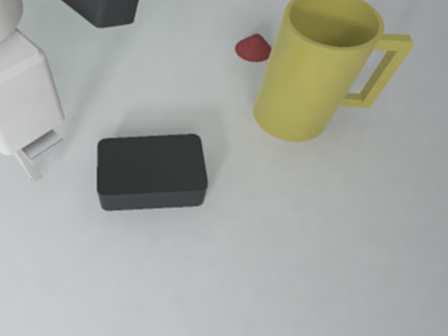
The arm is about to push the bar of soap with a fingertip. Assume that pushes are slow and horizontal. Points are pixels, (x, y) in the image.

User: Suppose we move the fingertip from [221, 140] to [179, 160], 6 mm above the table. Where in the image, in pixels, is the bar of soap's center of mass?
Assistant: [150, 171]

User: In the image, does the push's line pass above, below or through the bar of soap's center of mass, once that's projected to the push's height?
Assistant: Through it

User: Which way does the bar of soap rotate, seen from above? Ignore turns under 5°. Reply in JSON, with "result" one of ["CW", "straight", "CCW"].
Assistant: {"result": "straight"}
